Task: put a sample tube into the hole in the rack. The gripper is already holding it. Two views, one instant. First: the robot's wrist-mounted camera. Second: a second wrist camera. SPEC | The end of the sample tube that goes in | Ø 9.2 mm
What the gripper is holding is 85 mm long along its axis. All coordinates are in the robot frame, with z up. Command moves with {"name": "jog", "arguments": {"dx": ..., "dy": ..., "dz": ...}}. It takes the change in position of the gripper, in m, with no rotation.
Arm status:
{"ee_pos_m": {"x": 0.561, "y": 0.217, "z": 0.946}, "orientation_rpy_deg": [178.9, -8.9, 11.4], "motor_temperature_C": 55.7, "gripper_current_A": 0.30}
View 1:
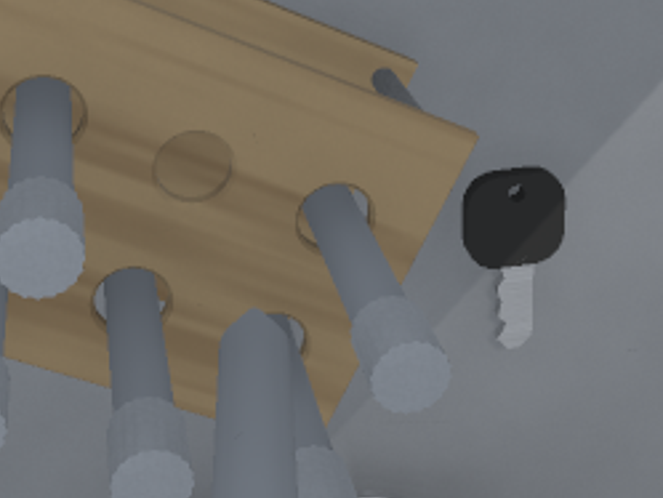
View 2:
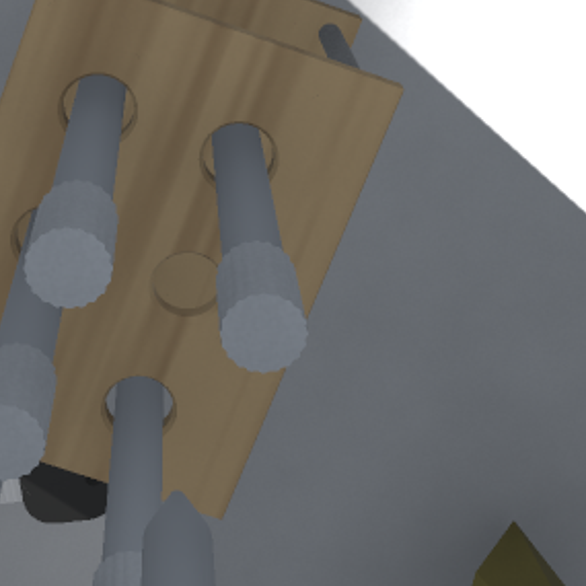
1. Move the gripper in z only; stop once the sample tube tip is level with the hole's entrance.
{"name": "jog", "arguments": {"dx": 0.000, "dy": 0.000, "dz": -0.042}}

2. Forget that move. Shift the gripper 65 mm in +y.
{"name": "jog", "arguments": {"dx": 0.000, "dy": 0.065, "dz": 0.000}}
